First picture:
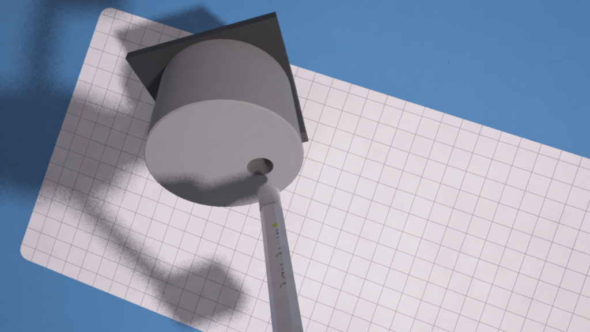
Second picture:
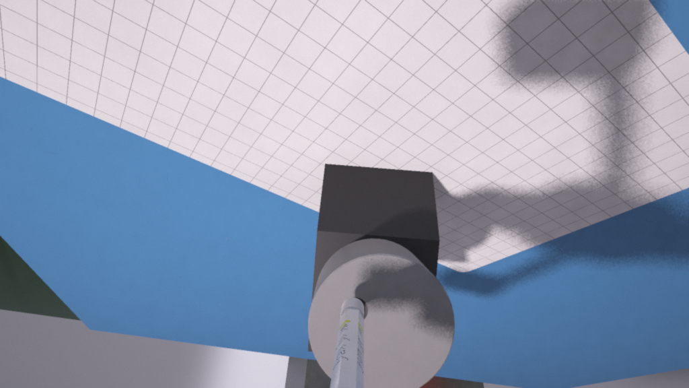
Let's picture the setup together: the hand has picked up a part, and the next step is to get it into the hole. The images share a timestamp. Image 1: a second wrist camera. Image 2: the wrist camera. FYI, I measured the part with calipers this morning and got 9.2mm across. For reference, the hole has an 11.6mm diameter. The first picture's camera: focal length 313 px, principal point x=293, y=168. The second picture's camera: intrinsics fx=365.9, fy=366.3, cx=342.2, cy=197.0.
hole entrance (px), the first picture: x=260, y=166
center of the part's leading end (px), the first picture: x=268, y=191
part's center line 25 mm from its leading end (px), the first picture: x=275, y=240
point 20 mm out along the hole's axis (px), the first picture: x=263, y=204
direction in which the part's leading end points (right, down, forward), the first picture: [-0.16, -0.68, 0.72]
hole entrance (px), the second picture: x=355, y=310
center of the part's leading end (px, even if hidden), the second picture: x=353, y=307
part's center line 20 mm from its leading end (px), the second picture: x=351, y=330
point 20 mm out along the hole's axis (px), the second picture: x=356, y=328
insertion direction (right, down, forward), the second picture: [0.00, -0.04, 1.00]
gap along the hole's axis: 10.4 mm
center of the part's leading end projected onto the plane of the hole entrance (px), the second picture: x=352, y=299
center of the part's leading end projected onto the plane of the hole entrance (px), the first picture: x=266, y=172
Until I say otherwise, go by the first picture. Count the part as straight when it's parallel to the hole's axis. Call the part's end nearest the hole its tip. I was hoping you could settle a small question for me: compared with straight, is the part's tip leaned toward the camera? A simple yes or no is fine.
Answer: No
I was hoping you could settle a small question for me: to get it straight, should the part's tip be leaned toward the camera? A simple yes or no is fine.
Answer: Yes
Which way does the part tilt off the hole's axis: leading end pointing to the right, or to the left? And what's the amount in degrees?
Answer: left, 1.8 degrees
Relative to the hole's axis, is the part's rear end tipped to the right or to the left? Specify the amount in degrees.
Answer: right, 1.8 degrees
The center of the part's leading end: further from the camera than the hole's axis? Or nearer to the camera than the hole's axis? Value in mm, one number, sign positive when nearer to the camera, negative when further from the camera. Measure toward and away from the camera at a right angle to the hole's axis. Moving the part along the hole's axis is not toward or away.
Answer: -4.4
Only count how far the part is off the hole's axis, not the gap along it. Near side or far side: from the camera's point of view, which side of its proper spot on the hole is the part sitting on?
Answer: Far side
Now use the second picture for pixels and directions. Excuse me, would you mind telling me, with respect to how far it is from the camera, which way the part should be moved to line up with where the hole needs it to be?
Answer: Farther from the camera
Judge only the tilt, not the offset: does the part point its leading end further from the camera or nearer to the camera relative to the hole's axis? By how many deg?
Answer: nearer, 4.7 degrees
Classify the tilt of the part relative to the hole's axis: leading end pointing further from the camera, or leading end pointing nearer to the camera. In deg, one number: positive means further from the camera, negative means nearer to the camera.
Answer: -4.7
